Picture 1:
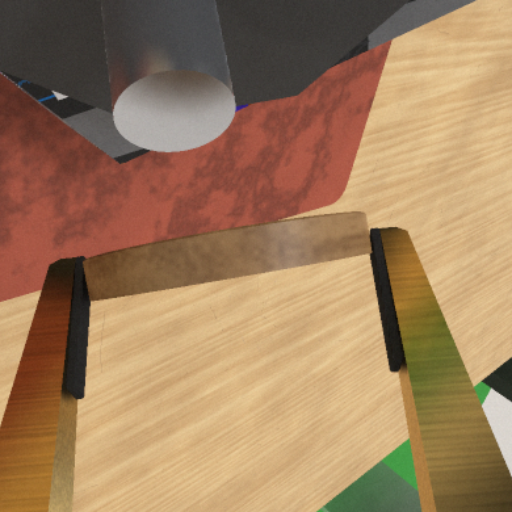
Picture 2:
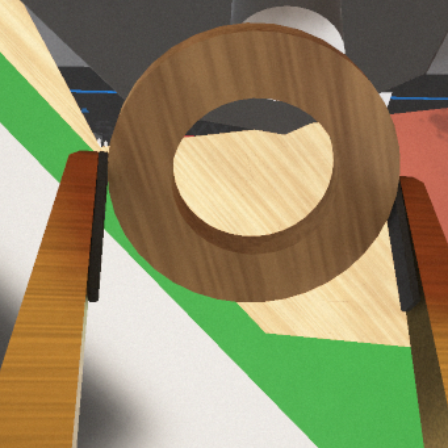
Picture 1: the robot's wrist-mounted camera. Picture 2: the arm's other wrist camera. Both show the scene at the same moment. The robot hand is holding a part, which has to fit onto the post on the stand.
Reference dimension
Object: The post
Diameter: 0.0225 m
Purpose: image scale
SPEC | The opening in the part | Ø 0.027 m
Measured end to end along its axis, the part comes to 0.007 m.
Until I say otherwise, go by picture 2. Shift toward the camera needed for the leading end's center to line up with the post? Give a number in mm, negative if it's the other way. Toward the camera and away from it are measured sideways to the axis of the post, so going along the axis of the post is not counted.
1
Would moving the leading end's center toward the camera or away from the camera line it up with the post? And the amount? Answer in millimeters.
toward, 1 mm
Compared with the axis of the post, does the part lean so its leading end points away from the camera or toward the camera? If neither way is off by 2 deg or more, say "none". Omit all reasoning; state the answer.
away
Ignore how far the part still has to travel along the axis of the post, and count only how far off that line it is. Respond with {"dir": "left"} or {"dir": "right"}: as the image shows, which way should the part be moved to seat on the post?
{"dir": "right"}
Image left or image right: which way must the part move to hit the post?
Image right
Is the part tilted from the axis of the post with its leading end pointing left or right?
left
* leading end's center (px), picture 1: (224, 237)
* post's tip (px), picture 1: (175, 114)
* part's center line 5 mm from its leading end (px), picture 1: (229, 267)
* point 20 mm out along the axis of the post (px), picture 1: (189, 207)
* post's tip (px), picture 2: (286, 57)
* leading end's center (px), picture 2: (254, 165)
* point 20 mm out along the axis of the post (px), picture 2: (286, 130)
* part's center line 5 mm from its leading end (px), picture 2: (255, 177)
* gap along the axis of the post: 28 mm
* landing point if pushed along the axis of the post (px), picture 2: (258, 58)
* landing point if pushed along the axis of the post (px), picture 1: (201, 103)
